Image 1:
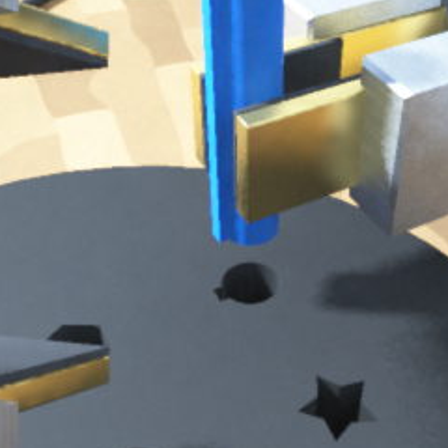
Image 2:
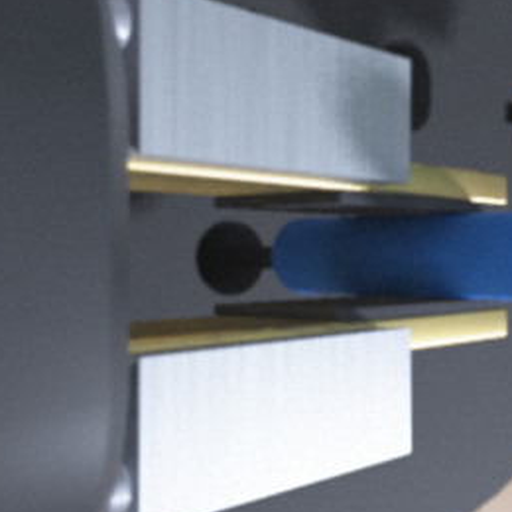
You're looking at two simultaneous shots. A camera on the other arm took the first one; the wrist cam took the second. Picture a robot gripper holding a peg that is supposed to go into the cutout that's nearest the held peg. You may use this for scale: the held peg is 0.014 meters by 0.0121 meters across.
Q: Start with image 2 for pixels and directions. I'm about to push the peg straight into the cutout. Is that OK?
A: Yes. It's lined up and straight, so slide it straight in.
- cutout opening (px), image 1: (250, 282)
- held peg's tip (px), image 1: (250, 225)
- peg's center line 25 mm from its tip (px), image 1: (249, 128)
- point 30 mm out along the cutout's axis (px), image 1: (249, 179)
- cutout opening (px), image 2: (231, 257)
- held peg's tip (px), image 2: (304, 255)
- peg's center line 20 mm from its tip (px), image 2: (398, 255)
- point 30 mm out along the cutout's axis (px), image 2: (361, 258)
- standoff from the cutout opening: 17.6 mm
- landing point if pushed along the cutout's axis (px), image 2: (231, 255)
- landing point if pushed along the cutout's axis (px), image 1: (250, 283)

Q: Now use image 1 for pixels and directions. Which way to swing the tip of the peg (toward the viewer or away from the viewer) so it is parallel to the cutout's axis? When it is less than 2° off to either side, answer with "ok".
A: ok

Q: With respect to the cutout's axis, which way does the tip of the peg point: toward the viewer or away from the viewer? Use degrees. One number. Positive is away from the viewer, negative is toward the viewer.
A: 0
